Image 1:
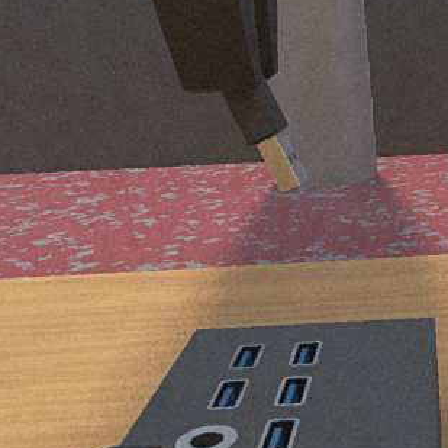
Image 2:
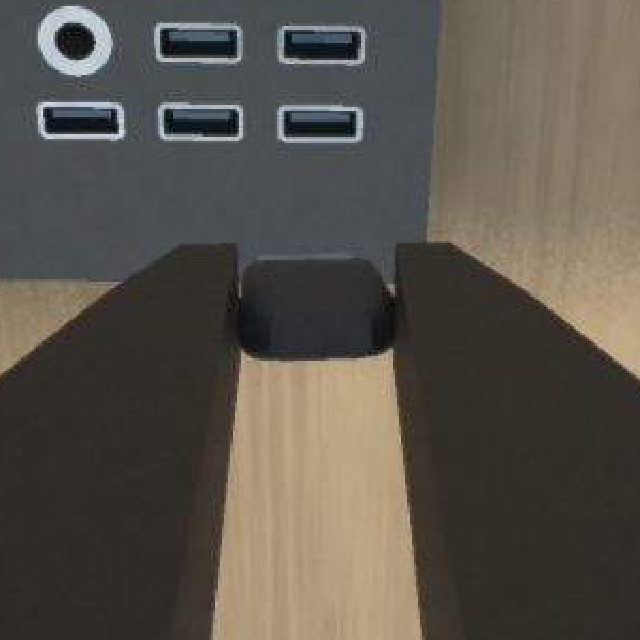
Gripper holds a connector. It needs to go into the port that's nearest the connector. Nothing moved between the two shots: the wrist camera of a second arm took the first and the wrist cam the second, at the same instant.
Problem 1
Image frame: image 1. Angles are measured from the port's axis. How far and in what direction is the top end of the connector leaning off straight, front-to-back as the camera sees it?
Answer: 6.7° away from the camera
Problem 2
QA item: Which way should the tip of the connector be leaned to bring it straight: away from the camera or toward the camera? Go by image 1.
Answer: The tip should be leaned 6.7° away from the camera.
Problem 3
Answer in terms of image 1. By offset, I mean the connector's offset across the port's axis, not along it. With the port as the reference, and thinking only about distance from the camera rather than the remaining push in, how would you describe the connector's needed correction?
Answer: Further from the camera
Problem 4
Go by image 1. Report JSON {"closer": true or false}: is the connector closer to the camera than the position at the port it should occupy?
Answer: {"closer": true}
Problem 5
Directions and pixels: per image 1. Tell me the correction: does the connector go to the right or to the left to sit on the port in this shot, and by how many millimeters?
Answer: To the left, 2 millimeters
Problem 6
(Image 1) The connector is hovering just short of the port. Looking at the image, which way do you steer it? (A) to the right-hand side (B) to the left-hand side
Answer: B
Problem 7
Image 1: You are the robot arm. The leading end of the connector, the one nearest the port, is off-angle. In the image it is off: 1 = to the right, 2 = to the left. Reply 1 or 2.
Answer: 1
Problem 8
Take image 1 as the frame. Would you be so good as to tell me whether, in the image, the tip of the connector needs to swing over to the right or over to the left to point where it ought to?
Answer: It needs to swing 20.9° over to the left.
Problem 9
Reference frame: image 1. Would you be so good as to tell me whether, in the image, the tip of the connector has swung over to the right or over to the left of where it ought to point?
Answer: It has swung 20.9° over to the right.
